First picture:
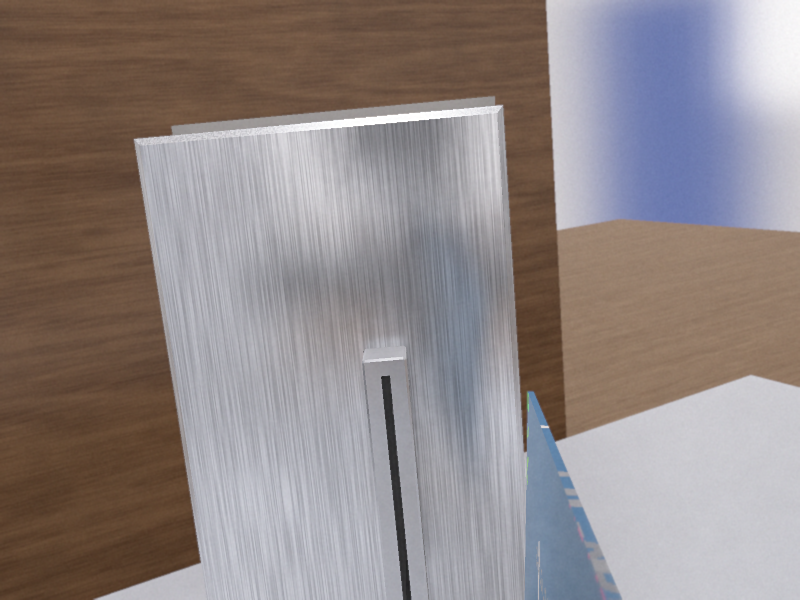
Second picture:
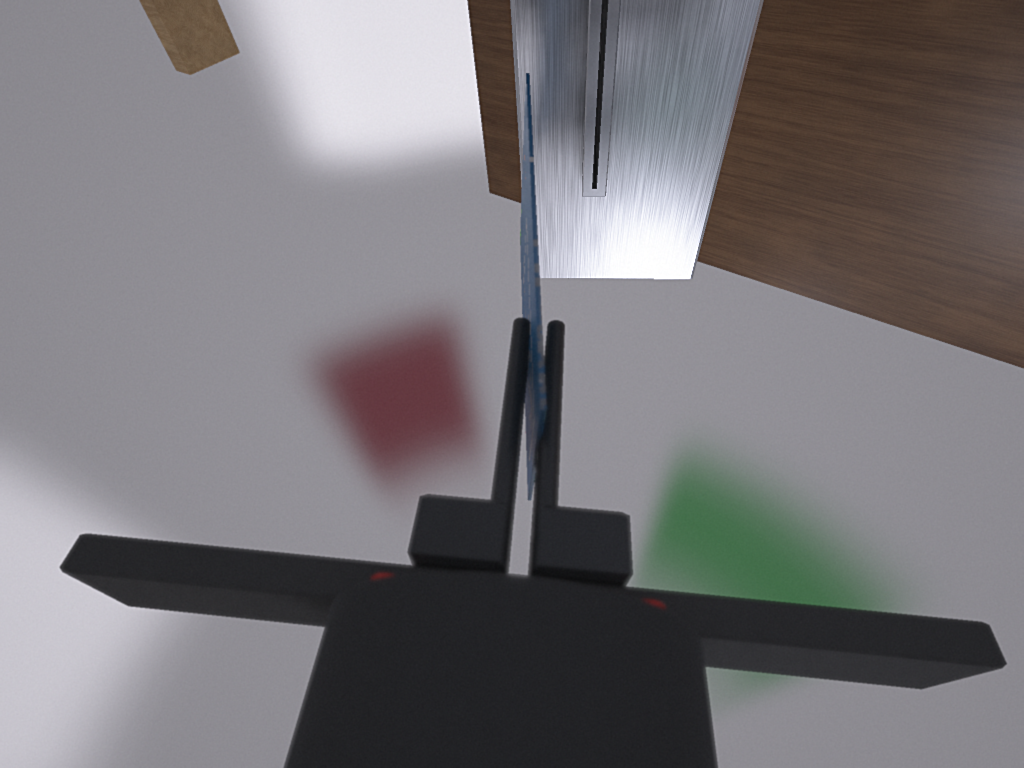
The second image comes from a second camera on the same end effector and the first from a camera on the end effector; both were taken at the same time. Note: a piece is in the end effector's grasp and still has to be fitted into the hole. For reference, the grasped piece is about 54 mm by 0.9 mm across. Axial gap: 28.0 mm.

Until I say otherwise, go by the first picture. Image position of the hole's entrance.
(398, 511)

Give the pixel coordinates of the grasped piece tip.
(527, 563)

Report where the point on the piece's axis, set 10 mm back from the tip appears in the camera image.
(531, 588)

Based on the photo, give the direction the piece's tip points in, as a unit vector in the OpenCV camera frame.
[0.11, -0.03, 0.99]

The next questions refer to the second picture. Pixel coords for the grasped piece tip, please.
(524, 168)

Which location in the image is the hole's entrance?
(599, 105)

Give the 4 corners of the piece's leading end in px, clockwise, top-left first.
(525, 78), (529, 78), (522, 234), (520, 234)

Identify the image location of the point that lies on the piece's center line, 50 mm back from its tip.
(529, 318)

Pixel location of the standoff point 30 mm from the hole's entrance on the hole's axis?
(600, 157)

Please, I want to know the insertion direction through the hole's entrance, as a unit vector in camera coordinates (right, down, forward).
[0.09, -0.78, 0.61]

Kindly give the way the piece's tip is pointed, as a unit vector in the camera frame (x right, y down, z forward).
[-0.02, -0.89, 0.46]

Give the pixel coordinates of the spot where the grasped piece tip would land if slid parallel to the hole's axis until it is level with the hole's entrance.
(530, 120)

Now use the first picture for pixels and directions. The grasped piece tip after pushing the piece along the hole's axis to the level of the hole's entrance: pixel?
(504, 484)

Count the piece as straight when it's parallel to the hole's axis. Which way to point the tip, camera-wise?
Toward the camera.

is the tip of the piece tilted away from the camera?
yes

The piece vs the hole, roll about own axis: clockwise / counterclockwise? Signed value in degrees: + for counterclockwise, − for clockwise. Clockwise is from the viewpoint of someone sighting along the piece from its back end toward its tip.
-5

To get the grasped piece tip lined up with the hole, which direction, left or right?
left

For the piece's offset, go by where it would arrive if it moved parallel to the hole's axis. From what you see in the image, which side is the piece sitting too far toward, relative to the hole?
The right

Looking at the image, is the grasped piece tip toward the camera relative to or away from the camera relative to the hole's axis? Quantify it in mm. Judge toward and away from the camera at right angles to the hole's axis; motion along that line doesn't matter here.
toward, 3 mm

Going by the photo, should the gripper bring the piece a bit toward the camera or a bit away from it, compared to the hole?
A bit away from the camera, 3 mm.

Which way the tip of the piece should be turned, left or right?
It should be turned to the left.

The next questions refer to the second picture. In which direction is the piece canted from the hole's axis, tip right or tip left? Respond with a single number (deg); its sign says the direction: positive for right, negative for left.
-6

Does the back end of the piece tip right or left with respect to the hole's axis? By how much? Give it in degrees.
right, 6°
